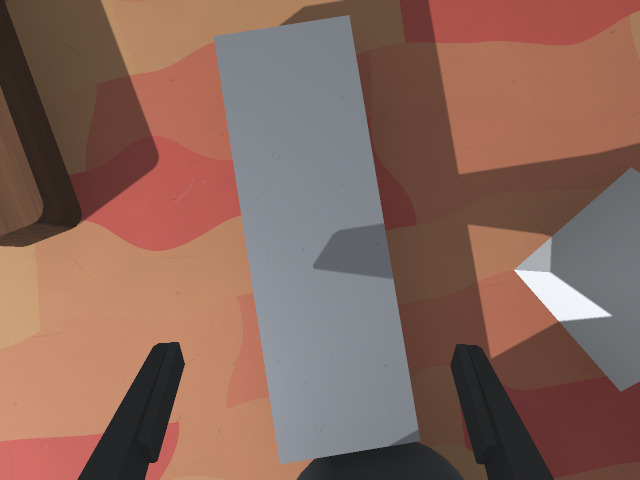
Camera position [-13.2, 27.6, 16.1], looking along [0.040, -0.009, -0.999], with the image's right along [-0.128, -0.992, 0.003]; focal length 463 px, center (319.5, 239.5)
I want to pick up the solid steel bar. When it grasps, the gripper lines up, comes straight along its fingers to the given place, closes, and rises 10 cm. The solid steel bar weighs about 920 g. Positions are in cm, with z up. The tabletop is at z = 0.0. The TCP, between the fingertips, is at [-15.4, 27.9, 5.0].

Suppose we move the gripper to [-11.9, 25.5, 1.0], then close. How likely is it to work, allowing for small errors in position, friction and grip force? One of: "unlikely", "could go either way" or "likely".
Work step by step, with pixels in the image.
Open fingertips: [279, 211] and [474, 212]
Their height above the table: 1.0 cm
Way in: a finger hits the solid steel bar at [269, 254].
Answer: unlikely
